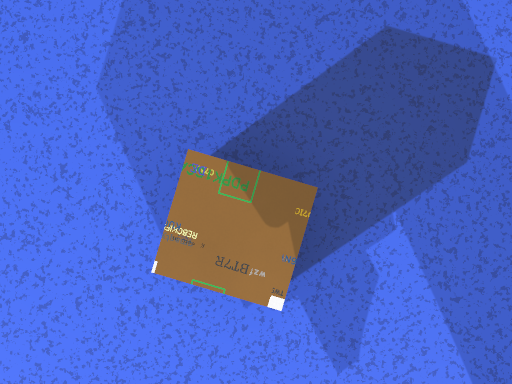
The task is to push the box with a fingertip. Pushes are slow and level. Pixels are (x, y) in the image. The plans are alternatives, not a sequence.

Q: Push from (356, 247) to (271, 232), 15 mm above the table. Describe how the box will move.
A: It slides along with almost no turn.

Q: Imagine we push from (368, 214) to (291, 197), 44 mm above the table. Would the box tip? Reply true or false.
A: false

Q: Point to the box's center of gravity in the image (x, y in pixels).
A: (237, 227)
